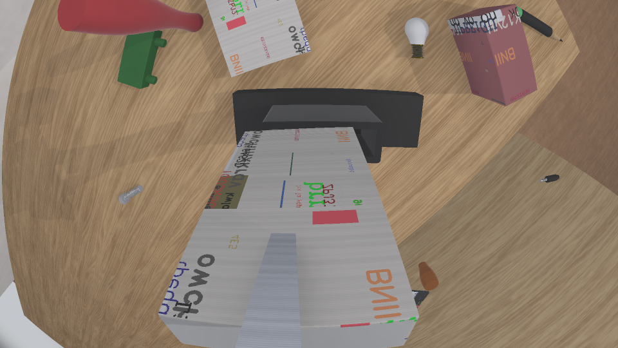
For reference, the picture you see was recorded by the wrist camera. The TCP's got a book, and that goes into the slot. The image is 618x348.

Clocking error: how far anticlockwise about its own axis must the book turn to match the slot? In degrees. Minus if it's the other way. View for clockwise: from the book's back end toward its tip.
-2
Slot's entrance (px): [323, 142]
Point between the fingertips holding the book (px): [286, 262]
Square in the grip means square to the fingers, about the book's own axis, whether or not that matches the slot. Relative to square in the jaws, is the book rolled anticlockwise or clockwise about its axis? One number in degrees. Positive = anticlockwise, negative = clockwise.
2
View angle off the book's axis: 24°
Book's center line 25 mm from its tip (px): [297, 159]
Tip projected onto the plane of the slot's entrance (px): [299, 140]
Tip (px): [299, 141]
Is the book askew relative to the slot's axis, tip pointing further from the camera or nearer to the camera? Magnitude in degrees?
5° nearer
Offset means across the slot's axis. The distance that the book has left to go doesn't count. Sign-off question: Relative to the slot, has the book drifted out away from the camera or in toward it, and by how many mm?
In toward the camera, 1.9 mm
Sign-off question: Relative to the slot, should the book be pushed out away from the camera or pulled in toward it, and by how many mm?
Out away from the camera, 1.9 mm
